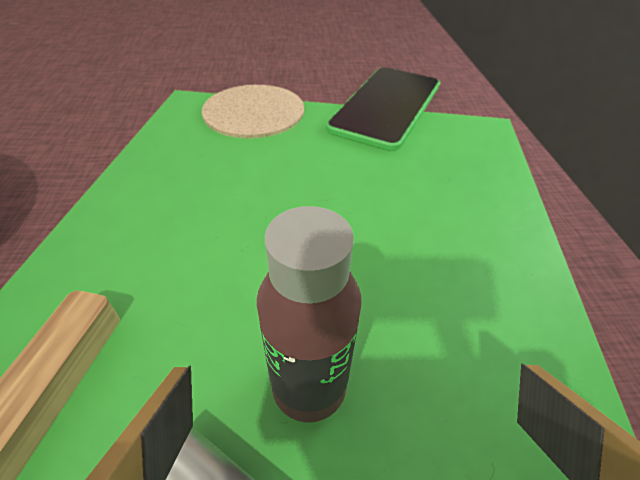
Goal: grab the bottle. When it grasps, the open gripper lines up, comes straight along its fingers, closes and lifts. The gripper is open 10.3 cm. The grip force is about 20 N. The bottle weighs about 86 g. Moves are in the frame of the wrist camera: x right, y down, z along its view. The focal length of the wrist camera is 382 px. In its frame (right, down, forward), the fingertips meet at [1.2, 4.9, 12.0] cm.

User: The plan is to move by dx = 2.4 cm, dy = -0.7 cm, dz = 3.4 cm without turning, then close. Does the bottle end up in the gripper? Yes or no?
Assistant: No

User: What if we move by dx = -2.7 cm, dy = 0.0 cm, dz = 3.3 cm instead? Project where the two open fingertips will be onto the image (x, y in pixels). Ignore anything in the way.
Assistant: [150, 362] and [409, 360]

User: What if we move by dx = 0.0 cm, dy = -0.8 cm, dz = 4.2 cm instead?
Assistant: [225, 335] and [467, 334]

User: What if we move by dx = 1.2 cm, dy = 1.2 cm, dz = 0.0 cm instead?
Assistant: [232, 434] and [558, 431]

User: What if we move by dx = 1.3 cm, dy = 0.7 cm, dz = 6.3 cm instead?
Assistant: [263, 357] and [477, 356]
